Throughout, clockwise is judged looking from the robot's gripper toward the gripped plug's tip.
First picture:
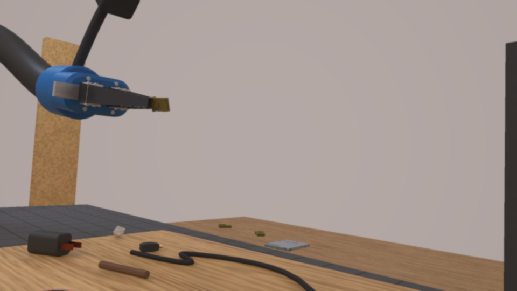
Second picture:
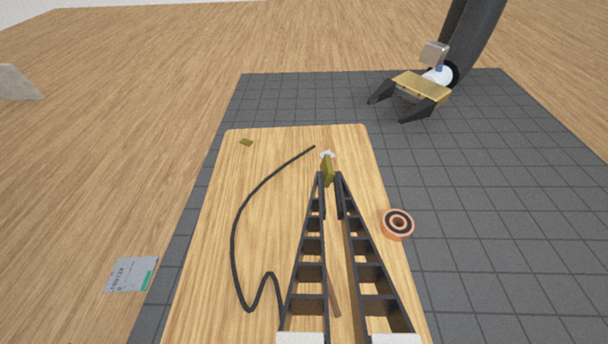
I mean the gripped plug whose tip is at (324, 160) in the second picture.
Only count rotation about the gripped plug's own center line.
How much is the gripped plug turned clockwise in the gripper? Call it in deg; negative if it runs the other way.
16.7
